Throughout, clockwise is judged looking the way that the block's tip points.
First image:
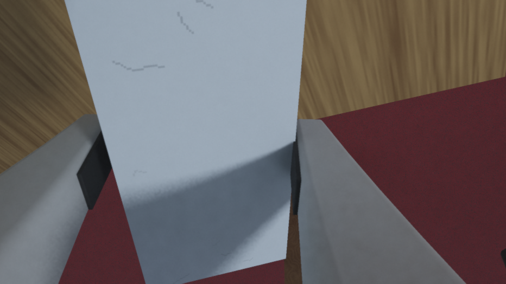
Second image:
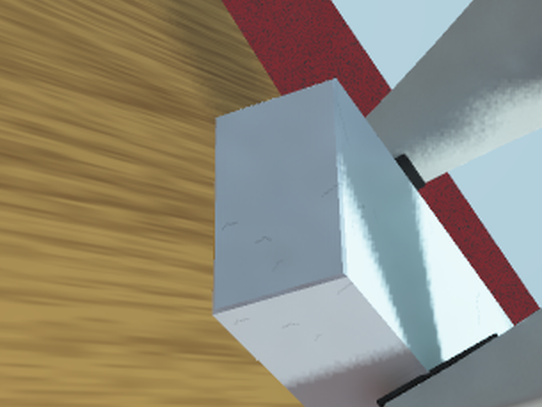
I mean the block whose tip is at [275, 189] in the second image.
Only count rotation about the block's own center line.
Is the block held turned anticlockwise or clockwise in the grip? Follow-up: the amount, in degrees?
anticlockwise, 17 degrees
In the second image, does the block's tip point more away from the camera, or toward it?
toward
